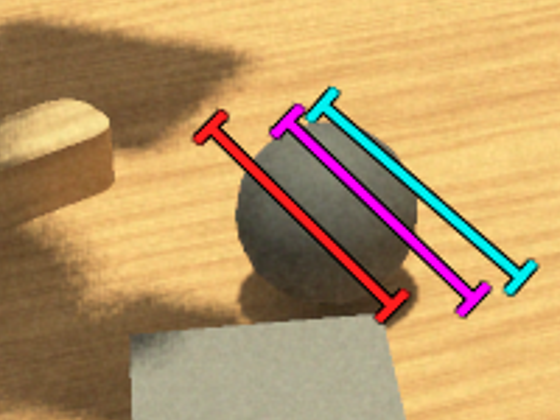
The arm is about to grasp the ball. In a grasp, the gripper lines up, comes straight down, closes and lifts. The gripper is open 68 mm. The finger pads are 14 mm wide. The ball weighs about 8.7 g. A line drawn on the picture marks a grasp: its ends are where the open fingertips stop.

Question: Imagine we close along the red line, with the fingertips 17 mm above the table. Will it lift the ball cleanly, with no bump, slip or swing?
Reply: Yes.
